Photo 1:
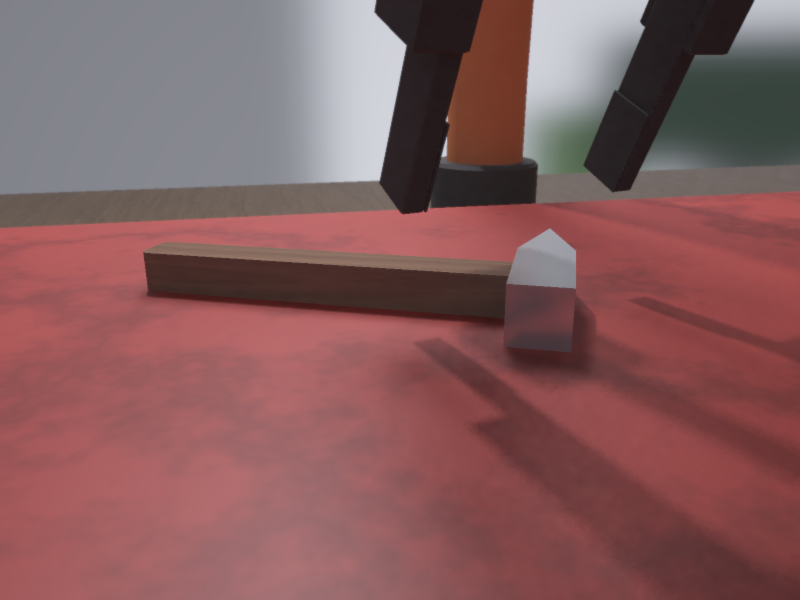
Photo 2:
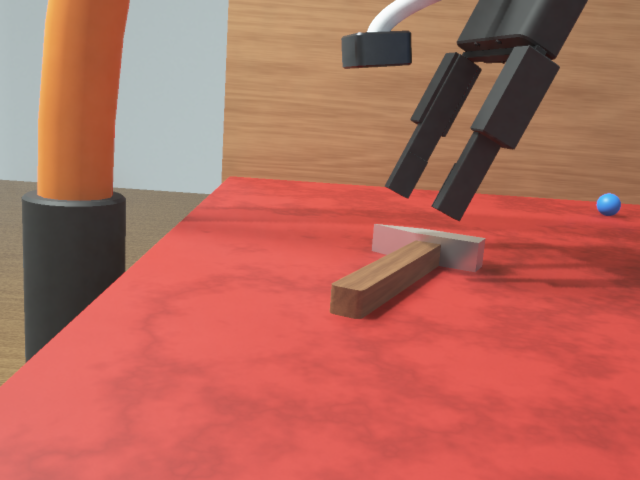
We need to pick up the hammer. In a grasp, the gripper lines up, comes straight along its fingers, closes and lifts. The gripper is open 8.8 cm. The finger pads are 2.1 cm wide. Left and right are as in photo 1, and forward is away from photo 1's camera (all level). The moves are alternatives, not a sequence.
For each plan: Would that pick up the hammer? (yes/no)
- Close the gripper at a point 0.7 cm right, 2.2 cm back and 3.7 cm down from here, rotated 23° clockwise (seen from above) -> yes
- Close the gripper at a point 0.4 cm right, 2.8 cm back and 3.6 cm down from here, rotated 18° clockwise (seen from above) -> yes
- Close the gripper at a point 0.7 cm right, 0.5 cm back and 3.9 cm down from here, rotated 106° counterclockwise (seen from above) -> yes
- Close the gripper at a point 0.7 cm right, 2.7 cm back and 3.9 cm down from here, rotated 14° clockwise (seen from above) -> yes
